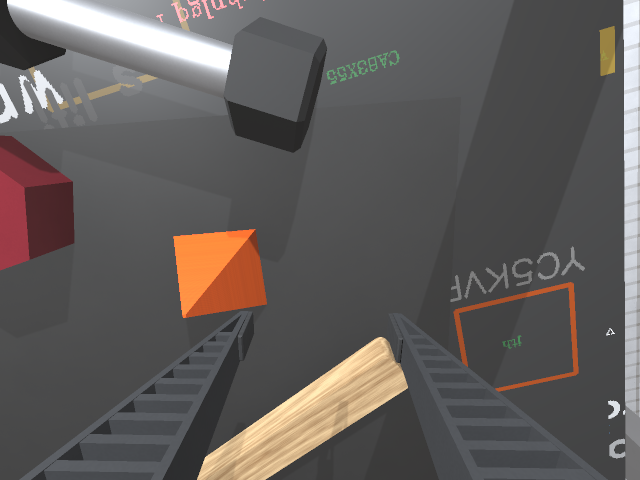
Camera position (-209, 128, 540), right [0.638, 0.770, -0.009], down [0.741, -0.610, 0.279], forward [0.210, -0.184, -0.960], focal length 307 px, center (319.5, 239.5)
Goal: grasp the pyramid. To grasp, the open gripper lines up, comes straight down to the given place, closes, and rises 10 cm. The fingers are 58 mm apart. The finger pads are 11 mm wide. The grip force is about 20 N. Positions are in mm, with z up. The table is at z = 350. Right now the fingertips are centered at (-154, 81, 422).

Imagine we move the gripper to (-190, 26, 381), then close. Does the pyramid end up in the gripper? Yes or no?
Yes
